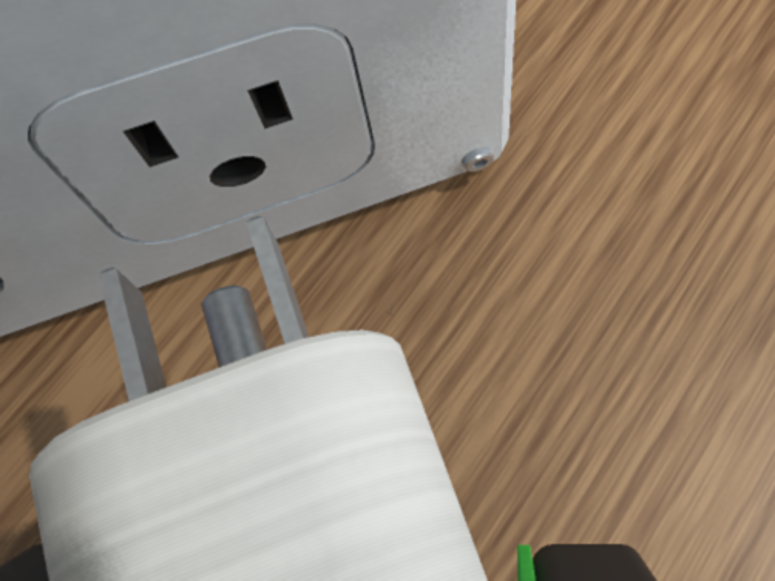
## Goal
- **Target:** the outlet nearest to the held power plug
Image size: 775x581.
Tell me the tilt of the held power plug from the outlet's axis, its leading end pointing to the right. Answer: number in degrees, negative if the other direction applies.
0
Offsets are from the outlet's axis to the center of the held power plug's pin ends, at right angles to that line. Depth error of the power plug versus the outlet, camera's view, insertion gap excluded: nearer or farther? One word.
nearer
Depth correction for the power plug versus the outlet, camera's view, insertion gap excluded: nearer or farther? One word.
farther
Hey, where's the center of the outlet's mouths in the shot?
[224, 148]
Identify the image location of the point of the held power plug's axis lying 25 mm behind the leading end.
[285, 540]
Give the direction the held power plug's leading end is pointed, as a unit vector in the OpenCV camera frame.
[-0.37, -0.85, 0.37]
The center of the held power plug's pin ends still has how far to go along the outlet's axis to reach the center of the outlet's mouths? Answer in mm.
17.3 mm
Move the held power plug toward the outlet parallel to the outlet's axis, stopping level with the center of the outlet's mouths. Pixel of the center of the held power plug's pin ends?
[163, 122]
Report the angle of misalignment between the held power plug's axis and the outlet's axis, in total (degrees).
0°
